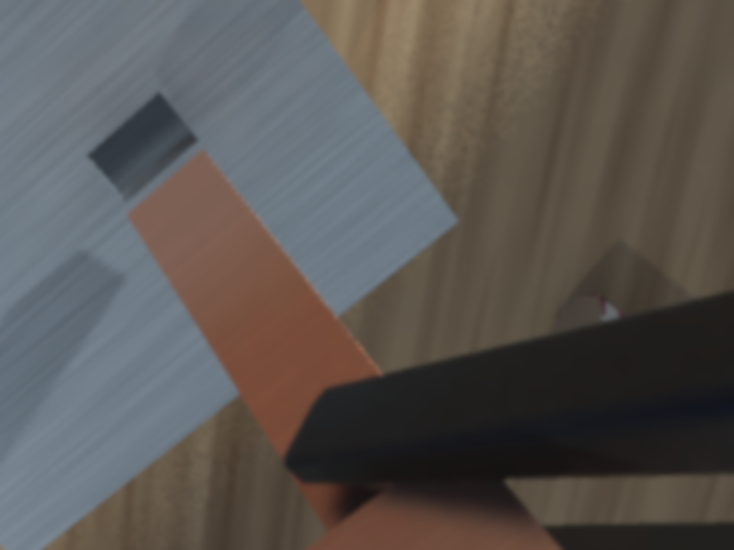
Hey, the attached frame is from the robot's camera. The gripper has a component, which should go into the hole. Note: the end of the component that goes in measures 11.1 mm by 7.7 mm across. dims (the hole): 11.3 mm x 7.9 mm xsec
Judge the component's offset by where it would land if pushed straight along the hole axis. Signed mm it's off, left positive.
-2.7 mm
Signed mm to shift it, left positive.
2.7 mm
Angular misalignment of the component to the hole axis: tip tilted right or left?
left
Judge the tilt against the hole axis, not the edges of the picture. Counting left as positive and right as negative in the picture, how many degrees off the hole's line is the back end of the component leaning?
-5°
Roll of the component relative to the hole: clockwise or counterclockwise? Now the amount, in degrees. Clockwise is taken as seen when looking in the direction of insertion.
0 deg
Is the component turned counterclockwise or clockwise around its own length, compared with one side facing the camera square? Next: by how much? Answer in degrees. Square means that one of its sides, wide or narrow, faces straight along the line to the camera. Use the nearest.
counterclockwise, 4 deg
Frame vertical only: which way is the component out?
Toward the bottom
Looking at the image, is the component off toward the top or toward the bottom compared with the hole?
It's off toward the bottom of the image.
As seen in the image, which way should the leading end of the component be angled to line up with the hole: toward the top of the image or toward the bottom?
bottom
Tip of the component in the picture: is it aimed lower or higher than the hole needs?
higher
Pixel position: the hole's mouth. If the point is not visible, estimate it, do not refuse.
(142, 148)
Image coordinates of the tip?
(181, 202)
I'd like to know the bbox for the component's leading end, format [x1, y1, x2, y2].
[131, 153, 232, 249]
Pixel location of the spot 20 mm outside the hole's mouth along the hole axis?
(179, 204)
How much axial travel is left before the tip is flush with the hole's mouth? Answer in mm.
10.4 mm
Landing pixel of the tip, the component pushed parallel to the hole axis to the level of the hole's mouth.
(162, 173)
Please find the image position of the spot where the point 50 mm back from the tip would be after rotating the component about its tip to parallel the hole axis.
(311, 396)
